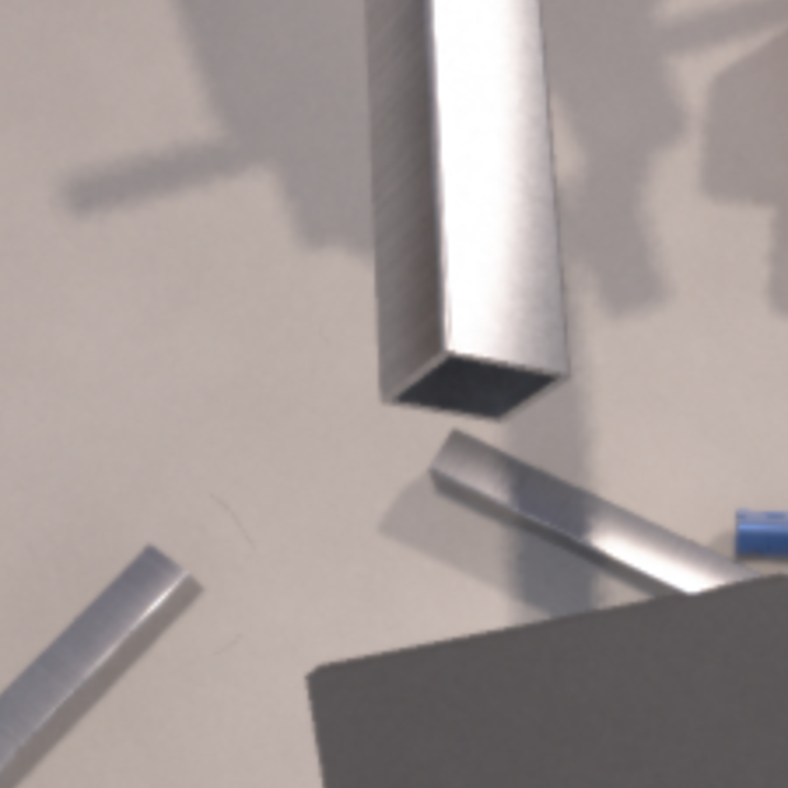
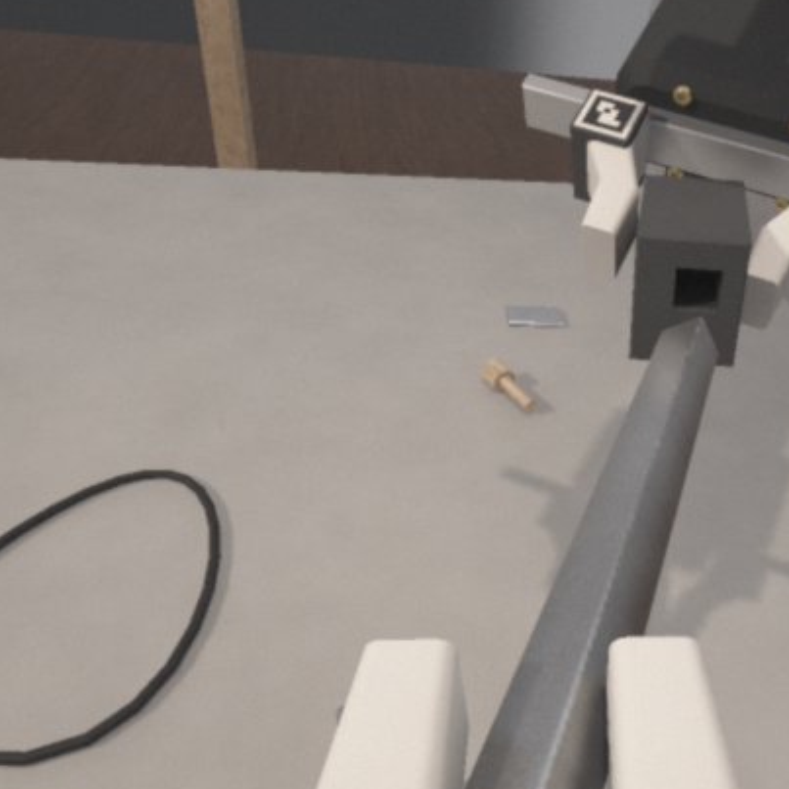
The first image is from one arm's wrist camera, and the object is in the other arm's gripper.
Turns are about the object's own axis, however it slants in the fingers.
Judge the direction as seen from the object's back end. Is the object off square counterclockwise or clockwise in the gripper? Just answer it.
counterclockwise
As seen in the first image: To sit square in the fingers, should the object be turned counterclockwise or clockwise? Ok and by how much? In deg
counterclockwise, 28 degrees
